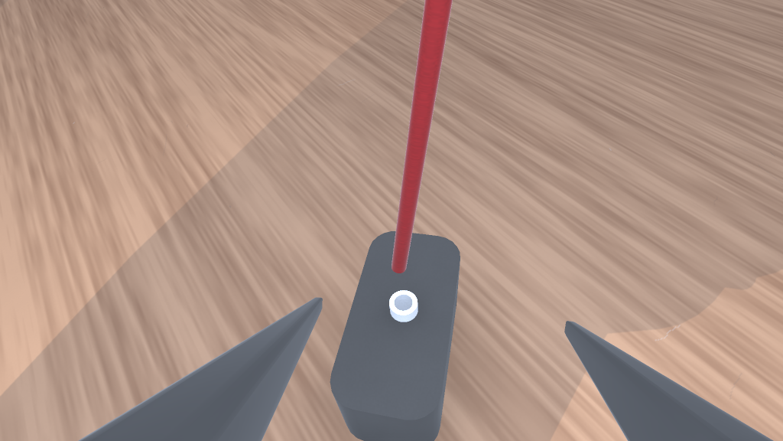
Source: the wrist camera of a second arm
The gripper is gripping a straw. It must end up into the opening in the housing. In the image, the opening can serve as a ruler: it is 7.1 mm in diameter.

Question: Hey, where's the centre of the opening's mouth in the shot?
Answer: [403, 302]
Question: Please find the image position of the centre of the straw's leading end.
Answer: [398, 266]
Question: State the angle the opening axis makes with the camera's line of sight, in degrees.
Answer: 31 degrees
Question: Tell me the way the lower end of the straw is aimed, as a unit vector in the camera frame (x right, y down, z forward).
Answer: [-0.07, 0.63, 0.77]
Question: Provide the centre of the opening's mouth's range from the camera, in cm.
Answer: 17.5 cm
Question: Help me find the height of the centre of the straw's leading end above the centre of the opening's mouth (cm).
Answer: 1.5 cm
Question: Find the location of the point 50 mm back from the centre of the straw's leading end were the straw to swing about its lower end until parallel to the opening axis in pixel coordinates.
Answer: [389, 164]
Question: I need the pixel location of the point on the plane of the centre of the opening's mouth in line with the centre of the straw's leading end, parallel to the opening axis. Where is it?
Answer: [400, 289]
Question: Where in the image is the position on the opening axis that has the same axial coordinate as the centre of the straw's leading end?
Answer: [401, 280]
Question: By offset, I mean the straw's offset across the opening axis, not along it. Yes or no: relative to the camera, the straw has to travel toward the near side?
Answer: Yes
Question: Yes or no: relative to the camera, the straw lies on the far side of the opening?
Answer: Yes
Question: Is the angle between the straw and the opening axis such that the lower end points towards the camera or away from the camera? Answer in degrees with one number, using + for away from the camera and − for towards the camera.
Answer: 3
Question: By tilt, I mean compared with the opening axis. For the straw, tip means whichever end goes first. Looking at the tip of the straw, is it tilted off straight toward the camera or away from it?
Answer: Away
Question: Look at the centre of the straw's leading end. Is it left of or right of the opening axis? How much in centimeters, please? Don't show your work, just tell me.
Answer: left, 0.1 cm
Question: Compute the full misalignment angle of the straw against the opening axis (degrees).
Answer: 8 degrees
